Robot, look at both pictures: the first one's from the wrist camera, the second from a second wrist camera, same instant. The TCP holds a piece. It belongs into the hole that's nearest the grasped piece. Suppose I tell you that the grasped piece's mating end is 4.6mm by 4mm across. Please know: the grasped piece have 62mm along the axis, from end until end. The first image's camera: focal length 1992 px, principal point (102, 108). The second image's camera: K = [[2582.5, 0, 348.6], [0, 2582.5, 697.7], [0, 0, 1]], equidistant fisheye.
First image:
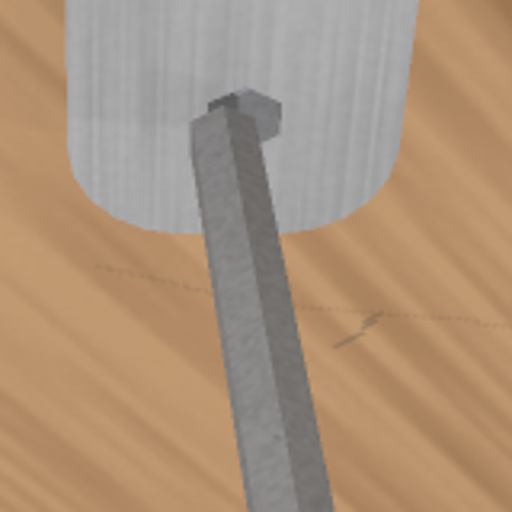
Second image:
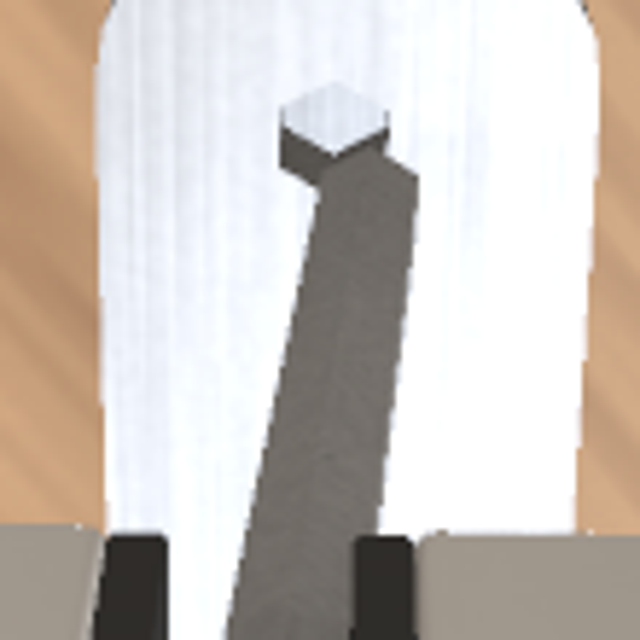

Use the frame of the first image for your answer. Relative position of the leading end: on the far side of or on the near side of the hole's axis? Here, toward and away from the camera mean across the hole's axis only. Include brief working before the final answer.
The first image: leading end at (221, 131), hole at (244, 119)
The second image: leading end at (370, 195), hole at (333, 139)
Let g be the gap along the axis, d the offset away from the first image's camera, and s the offset to the right in the first image
s ≈ -1.4 mm
In the first image it looks 0.6 mm out along the axis: 0.66 g + 0.75 d + 0.01 s = 0.6
In the second image it looks 2.3 mm out along the axis: 0.34 g - 0.94 d + 0.1 s = 2.3
Solving: g = 2.7 mm, d = -1.6 mm
Answer: near side
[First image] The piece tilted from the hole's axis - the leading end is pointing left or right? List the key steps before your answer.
Leading end at (221, 131)
20 mm back along its center line: (264, 366)
If it were straight, that would be at (238, 374)
The difference has a component of 26.2 px right
At about 18.52 px/mm, that's 26.2 / 18.52 = 1.4 mm
Its back end leans asin(1.4 / 20) = 4° that way, so its leading end points left
Answer: left
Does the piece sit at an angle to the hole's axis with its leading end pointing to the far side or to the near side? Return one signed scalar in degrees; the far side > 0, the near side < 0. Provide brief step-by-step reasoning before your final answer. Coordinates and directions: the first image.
If it were straight, the piece would be seen about 41° from end-on
It's seen about 40° from end-on
Its back end leans 41 - 40 = 1° to the near side, so its leading end points to the far side
Answer: 1
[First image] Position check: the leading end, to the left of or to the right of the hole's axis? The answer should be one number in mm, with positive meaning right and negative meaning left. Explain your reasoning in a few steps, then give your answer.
Leading end at (221, 131), hole at (244, 119)
Gap along the axis ≈ 2.8 mm
Pushed straight in, it lands at (219, 101)
Its miss has a component of 22.8 px left
Scale that way ≈ 15.87 px/mm
Offset = 22.8 / 15.87 = 1.4 mm
Answer: -1.4
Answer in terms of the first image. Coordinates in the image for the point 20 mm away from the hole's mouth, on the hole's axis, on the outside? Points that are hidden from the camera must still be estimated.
(263, 353)
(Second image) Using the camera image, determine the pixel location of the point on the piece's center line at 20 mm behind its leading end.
(333, 414)
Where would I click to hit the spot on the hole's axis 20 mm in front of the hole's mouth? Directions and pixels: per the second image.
(328, 328)
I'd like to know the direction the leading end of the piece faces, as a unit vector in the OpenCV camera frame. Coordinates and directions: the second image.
[0.07, -0.55, 0.83]
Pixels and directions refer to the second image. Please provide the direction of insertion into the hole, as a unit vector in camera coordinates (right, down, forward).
[0.00, -0.53, 0.85]
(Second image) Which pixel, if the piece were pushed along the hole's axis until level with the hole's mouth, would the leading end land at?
(370, 171)
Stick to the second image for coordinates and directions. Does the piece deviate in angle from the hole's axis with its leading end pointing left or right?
right
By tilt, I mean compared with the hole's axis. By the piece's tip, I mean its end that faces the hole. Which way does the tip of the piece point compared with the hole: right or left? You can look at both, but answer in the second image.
Right
